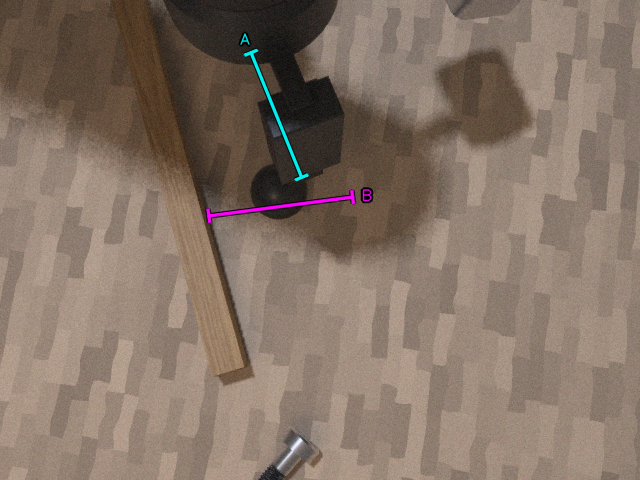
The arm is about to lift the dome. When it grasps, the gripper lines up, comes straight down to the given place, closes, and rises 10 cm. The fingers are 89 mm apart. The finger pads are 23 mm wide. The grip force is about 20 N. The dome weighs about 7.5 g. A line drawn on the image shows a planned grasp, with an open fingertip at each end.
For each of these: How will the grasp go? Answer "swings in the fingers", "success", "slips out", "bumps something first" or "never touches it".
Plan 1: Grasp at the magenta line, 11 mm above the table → bumps something first
